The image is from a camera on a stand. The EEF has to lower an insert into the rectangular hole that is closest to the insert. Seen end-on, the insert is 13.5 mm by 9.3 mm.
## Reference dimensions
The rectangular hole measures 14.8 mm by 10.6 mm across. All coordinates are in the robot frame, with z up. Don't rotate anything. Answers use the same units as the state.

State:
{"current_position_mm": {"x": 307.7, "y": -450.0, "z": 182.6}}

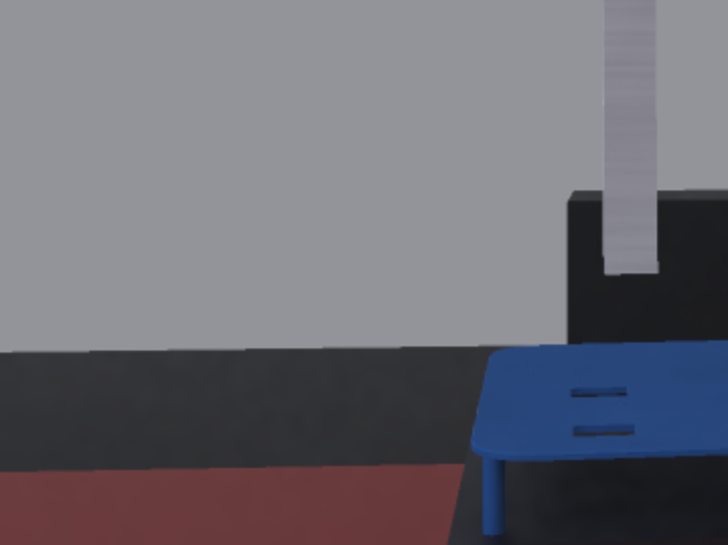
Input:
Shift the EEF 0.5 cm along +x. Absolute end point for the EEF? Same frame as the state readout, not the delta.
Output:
{"x": 312.7, "y": -450.0, "z": 182.6}
